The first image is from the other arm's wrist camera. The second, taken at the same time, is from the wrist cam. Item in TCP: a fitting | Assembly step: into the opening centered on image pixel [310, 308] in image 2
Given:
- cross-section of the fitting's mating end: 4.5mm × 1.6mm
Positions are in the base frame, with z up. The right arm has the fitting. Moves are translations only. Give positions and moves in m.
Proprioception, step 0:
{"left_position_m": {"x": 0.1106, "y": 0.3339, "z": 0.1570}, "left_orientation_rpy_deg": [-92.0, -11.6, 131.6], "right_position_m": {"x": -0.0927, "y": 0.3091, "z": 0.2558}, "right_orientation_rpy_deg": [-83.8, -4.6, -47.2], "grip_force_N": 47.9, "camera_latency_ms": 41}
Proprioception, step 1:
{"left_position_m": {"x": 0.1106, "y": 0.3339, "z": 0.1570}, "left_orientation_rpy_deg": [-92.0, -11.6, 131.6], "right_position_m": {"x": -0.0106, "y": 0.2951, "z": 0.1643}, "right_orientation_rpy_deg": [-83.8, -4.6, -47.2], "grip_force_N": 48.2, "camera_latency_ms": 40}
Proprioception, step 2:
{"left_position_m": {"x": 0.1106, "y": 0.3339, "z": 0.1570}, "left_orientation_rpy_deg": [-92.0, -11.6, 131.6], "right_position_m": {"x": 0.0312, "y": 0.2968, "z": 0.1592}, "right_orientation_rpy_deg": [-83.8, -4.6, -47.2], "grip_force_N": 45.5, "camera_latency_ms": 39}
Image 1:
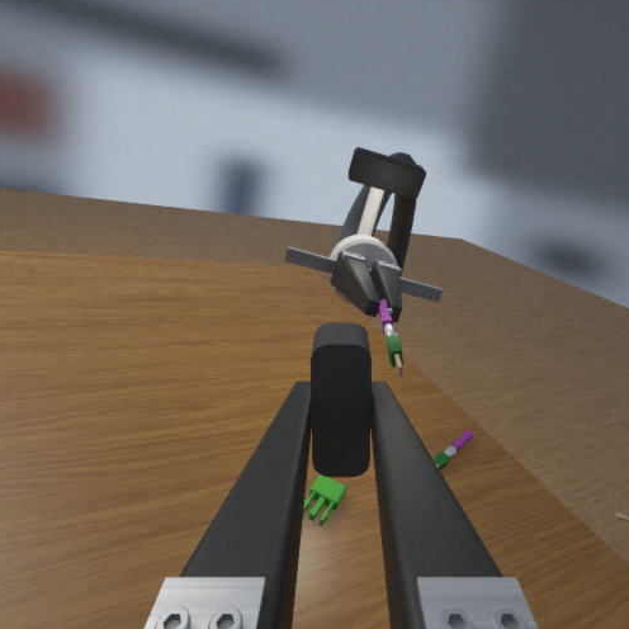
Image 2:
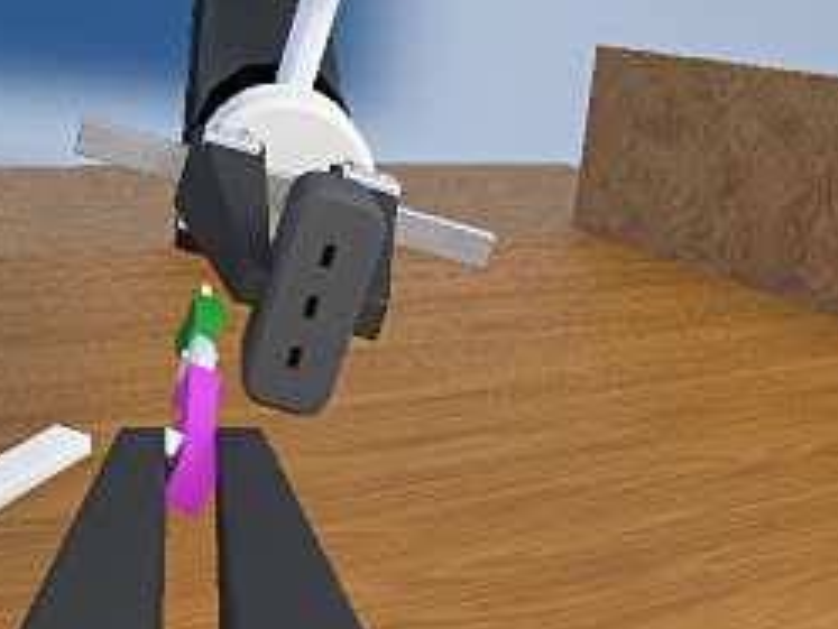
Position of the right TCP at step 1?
{"x": -0.0106, "y": 0.2951, "z": 0.1643}

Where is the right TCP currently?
{"x": 0.0312, "y": 0.2968, "z": 0.1592}
